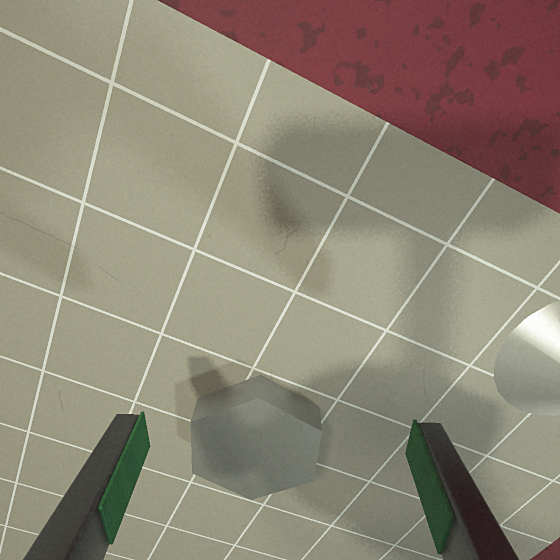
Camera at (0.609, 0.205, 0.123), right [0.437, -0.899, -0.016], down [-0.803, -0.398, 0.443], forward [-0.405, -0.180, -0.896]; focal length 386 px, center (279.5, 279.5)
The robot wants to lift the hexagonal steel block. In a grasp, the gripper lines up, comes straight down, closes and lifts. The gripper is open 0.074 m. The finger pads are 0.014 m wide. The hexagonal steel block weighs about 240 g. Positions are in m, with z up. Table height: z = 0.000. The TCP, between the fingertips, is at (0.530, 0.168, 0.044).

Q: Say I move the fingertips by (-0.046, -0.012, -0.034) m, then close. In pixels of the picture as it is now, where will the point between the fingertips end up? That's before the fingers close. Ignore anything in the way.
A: (258, 447)

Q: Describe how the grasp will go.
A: It's held firmly, and lifts cleanly.

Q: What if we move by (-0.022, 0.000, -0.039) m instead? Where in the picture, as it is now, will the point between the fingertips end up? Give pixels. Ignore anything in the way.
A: (255, 390)

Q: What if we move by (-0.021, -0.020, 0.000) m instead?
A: (306, 495)

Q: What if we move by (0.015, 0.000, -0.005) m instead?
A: (301, 383)

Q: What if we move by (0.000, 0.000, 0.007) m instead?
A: (277, 453)

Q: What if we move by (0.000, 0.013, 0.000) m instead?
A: (236, 417)

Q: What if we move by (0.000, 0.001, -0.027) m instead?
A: (278, 368)
